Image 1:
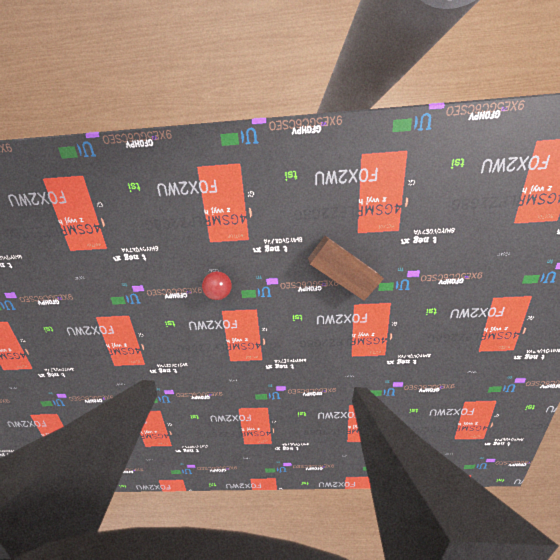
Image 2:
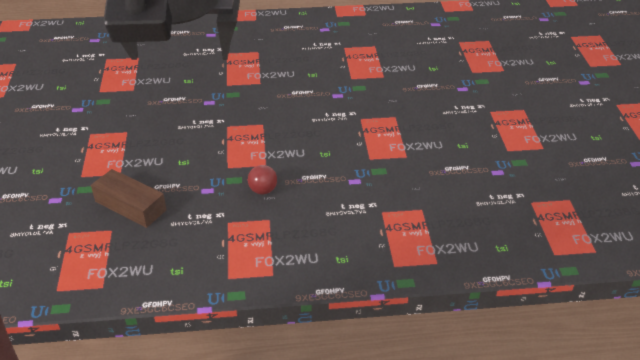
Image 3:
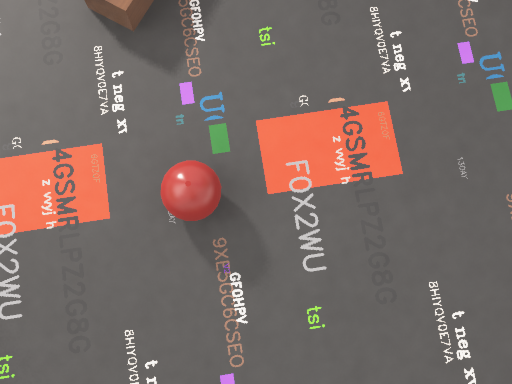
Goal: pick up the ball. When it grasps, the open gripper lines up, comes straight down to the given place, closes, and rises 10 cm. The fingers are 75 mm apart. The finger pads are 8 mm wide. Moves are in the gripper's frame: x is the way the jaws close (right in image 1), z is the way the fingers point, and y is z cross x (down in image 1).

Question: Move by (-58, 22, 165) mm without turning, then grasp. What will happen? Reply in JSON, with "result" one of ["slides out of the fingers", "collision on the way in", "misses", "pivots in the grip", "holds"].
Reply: {"result": "holds"}
